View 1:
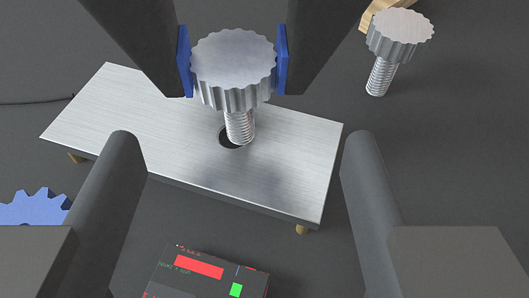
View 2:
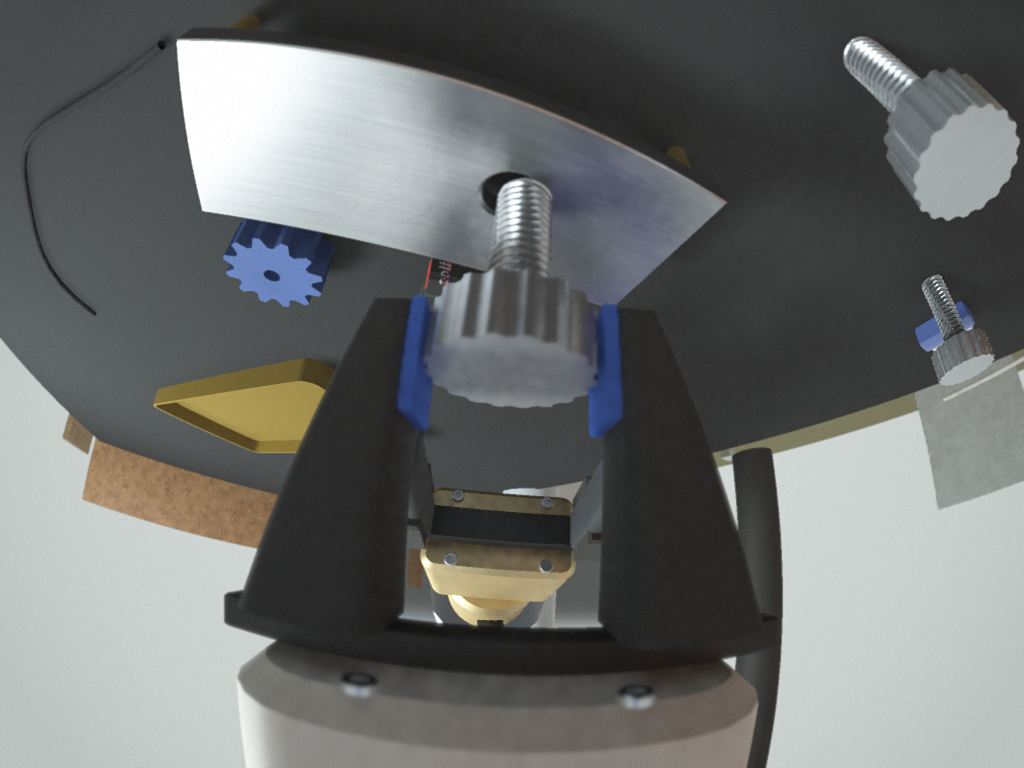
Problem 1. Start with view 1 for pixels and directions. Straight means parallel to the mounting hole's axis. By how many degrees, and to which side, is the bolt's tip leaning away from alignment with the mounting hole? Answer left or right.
2.2 degrees, right

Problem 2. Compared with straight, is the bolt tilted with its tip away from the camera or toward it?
It's tilted with its tip away from the camera.

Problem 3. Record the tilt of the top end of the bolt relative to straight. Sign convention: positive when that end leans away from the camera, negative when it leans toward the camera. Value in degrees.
-1.6°

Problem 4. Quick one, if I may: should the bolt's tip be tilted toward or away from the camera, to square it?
Toward

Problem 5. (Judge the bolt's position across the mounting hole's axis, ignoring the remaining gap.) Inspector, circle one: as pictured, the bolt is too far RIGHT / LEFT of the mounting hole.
Right

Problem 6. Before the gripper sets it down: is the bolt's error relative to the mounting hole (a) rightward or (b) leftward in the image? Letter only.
a

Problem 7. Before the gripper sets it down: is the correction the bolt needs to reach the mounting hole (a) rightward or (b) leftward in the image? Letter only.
b
